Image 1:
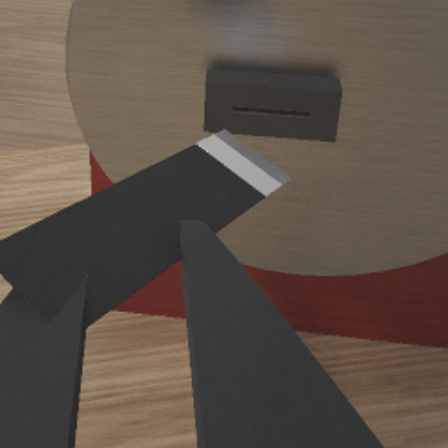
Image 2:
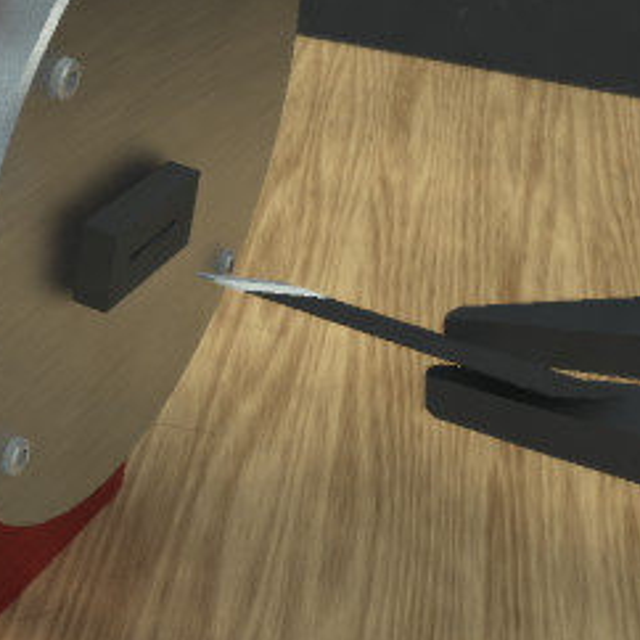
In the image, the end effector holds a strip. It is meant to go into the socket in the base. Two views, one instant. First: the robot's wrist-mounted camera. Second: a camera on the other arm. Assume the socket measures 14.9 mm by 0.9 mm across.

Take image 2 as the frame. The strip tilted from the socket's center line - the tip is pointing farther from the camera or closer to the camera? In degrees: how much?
32° farther

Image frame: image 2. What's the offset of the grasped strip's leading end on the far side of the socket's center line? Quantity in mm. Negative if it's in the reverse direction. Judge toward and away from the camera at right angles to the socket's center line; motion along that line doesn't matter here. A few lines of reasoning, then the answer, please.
Image 2: tip at [238, 278], socket at [154, 239]
Image 1: tip at [256, 153], socket at [270, 112]
Let g be the gap along the axis, d the offset away from image 2's camera, and s the offset downward in image 2
s ≈ 1.1 mm
In image 2 it looks 11.9 mm out along the axis: 0.94 g + 0.33 d = 11.9
In image 1 it looks -2.7 mm across the axis (right is positive): 0.82 d - 0.57 s = -2.7
Solving: g = 13.5 mm, d = -2.5 mm
Final answer: -2.5

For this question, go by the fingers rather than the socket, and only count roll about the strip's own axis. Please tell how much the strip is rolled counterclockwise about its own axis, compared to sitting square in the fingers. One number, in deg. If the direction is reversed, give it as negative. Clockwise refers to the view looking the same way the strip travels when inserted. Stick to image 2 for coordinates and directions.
-25

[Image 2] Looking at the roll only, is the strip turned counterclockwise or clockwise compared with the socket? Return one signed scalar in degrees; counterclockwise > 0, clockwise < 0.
-19

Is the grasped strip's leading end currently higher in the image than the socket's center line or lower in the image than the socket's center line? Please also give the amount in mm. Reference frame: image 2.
1.1 mm lower

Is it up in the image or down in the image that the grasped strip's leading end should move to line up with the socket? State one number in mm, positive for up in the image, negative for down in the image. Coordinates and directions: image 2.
1.1

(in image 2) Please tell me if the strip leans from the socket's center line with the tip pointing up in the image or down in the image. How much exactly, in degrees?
1° down

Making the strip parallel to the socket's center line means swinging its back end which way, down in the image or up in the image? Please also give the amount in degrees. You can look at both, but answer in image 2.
1° down

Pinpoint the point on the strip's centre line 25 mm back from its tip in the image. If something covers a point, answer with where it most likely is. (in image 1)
[180, 199]

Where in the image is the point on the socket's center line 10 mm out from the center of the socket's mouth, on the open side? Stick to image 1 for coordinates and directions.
[271, 144]

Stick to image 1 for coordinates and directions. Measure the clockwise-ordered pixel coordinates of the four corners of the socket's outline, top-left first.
[232, 107], [310, 113], [310, 117], [232, 111]

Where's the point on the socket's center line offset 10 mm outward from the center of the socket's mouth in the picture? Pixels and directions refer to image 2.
[222, 264]

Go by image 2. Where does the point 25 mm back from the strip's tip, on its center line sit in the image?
[373, 323]

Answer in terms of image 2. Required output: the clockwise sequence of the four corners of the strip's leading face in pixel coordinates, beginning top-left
[196, 272], [279, 280], [278, 284], [195, 275]

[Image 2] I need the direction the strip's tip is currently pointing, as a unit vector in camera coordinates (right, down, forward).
[-0.50, -0.14, 0.85]

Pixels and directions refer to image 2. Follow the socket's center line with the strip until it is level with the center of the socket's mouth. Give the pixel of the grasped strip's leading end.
[146, 245]

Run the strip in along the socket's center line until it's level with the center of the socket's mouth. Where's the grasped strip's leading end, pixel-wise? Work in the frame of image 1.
[256, 110]
